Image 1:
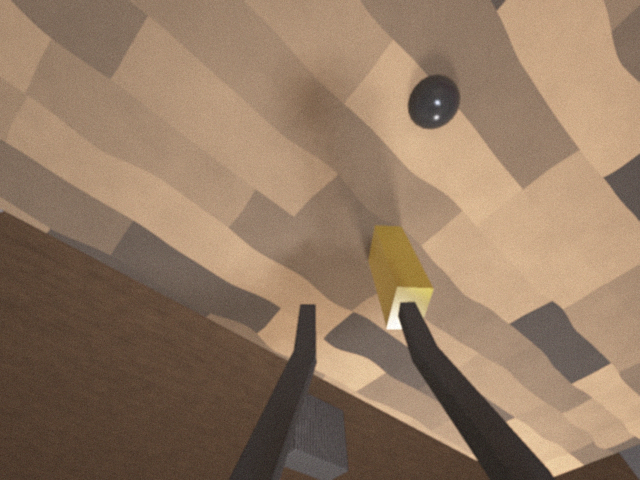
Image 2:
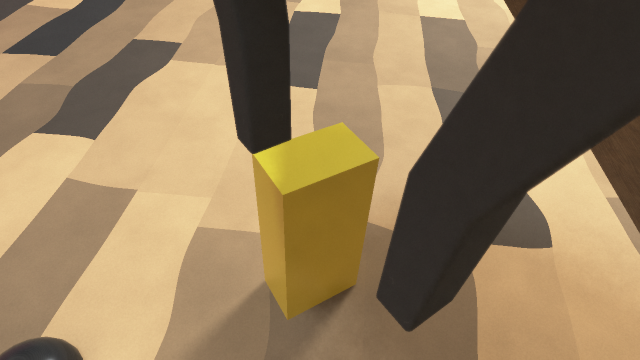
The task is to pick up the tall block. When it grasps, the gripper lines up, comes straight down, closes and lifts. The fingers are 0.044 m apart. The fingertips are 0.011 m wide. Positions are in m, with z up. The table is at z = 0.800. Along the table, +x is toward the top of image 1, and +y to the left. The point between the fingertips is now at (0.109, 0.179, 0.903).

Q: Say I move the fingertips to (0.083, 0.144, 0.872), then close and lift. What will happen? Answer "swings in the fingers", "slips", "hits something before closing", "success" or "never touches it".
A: success

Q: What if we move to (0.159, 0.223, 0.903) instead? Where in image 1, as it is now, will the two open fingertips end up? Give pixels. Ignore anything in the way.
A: (216, 229) and (315, 228)

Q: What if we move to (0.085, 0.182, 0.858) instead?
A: (310, 289) and (374, 288)
